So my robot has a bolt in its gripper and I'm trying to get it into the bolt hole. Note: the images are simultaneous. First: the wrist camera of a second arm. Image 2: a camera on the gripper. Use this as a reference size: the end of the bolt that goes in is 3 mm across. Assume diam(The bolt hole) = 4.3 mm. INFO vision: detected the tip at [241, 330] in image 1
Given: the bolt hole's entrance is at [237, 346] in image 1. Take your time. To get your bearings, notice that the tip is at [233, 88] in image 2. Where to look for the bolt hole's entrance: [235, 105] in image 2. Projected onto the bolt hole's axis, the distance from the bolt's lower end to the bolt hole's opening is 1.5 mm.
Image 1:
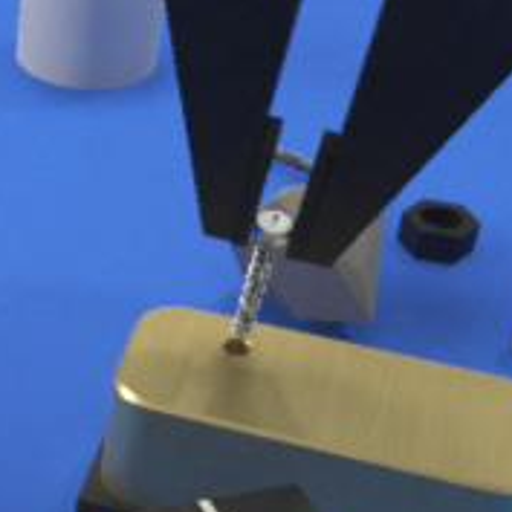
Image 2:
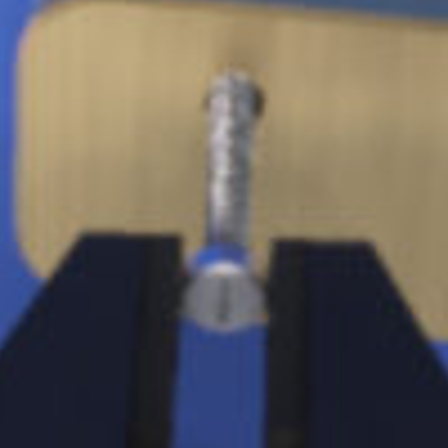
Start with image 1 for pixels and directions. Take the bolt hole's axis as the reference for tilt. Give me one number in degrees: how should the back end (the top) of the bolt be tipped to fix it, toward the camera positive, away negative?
-7.6°
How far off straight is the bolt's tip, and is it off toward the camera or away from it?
7.6°, away from the camera
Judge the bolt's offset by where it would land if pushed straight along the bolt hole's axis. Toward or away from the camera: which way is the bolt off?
Away from the camera
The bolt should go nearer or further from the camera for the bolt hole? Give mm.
Nearer, 2.3 mm.
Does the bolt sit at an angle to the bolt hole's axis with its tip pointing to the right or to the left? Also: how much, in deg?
4.2° left
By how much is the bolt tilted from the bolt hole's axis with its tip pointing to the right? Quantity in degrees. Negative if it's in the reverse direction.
-4.2
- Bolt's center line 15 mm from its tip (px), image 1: [262, 259]
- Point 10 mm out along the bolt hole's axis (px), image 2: [220, 177]
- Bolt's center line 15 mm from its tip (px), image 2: [227, 224]
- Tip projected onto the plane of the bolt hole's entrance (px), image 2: [235, 77]
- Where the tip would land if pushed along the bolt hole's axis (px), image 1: [239, 338]
